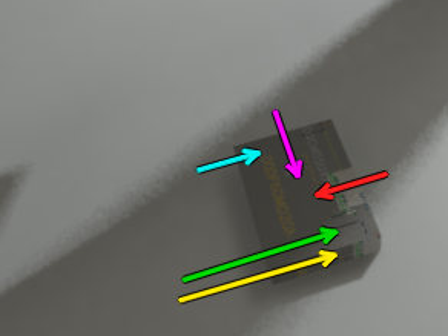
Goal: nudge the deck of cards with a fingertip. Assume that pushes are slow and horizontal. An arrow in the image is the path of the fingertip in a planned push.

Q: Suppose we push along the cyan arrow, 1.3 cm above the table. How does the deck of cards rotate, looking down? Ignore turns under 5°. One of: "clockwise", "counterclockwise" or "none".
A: clockwise
